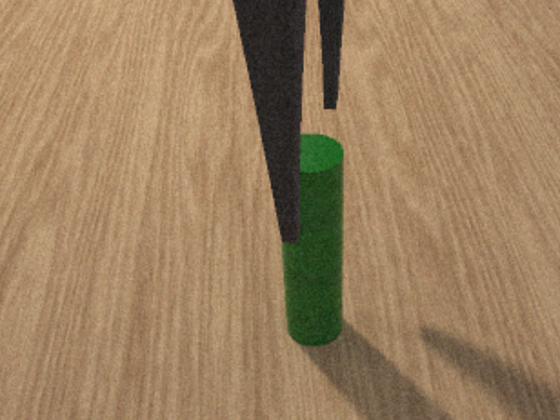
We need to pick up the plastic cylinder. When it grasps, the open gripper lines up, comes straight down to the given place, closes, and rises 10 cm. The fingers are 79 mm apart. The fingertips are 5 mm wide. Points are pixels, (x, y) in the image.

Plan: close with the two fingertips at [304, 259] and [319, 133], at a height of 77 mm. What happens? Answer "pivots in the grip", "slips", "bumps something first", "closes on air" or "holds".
holds
